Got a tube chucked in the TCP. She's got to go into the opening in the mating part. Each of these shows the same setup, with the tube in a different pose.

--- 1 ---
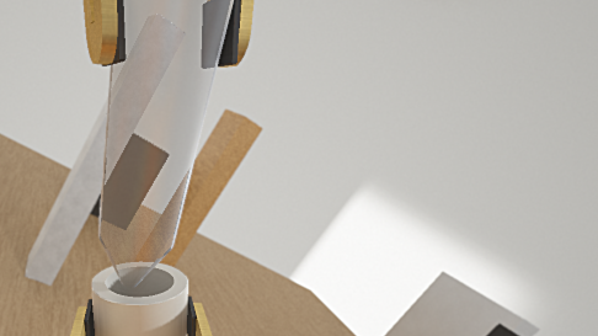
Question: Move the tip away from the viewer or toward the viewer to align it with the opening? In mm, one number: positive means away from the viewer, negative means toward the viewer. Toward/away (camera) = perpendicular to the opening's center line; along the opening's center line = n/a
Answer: 3
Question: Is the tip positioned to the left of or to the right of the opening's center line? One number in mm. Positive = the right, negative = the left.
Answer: -4
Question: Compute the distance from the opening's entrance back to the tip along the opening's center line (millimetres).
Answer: 1

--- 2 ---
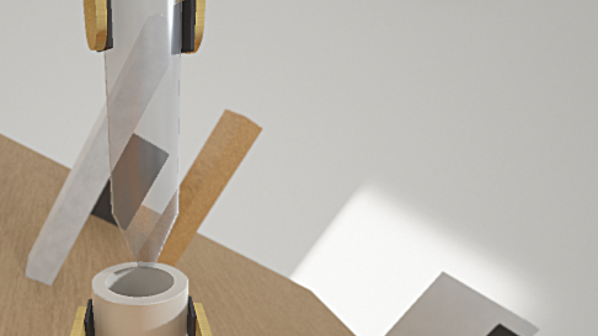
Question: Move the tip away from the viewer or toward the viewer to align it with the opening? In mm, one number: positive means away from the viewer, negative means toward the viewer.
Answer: -12
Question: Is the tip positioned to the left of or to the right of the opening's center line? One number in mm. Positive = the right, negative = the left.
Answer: 3
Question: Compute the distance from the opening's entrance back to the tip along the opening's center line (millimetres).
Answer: 1

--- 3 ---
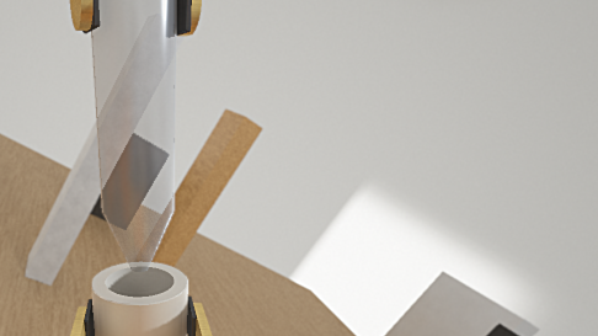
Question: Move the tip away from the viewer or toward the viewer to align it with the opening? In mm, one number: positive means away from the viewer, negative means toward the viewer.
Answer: 0
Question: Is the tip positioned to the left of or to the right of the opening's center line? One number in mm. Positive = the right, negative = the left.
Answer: 0
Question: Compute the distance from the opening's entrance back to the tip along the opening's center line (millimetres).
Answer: 5

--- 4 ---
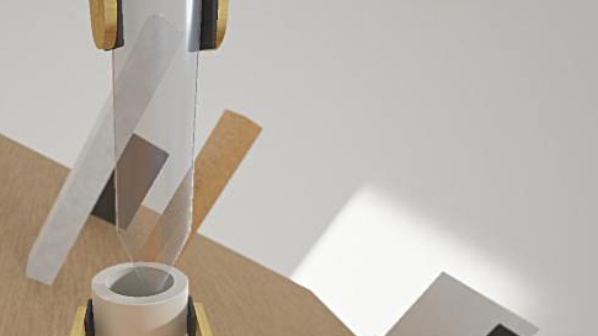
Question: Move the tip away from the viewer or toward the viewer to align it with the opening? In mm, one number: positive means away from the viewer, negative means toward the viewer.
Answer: 7
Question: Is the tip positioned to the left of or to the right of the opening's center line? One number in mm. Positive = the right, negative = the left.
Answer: 5
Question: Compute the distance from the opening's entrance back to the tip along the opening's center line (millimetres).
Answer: 0
